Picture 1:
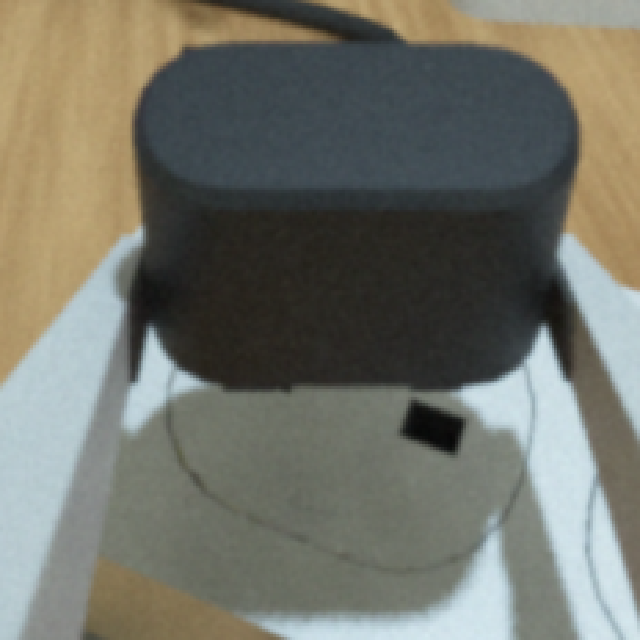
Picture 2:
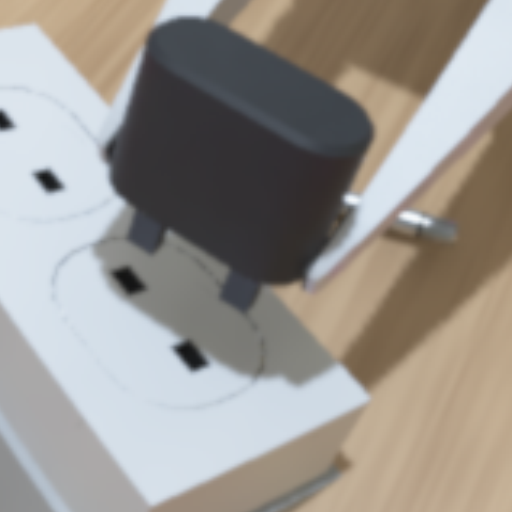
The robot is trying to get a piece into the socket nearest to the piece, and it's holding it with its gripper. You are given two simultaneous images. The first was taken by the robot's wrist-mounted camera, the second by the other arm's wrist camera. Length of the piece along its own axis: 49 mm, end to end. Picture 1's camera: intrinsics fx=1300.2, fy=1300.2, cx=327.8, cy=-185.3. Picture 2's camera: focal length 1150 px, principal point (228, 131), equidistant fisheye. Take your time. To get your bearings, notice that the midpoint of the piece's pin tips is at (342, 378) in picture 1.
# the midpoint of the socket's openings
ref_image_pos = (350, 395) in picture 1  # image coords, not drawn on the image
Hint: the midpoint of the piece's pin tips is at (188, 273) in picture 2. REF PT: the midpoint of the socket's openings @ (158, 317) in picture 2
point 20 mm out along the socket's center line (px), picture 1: (354, 309)
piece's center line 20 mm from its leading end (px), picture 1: (347, 282)
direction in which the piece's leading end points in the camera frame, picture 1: [-0.02, 0.79, 0.61]
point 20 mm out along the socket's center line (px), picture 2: (185, 248)
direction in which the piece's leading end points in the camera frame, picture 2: [-0.28, 0.76, 0.58]
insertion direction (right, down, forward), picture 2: [-0.29, 0.76, 0.58]
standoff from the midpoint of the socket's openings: 11.3 mm
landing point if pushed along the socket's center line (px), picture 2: (173, 311)
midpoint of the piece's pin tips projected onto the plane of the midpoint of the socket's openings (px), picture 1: (340, 425)

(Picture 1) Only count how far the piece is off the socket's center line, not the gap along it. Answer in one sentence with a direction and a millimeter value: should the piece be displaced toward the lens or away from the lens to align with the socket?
It should be displaced 3.8 mm away from the lens.

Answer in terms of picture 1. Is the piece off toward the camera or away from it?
toward

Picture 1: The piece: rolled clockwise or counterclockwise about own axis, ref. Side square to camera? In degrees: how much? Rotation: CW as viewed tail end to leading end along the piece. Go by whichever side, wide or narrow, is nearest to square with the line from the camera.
4° counterclockwise

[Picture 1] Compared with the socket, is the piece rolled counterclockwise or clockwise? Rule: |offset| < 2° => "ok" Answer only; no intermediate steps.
counterclockwise
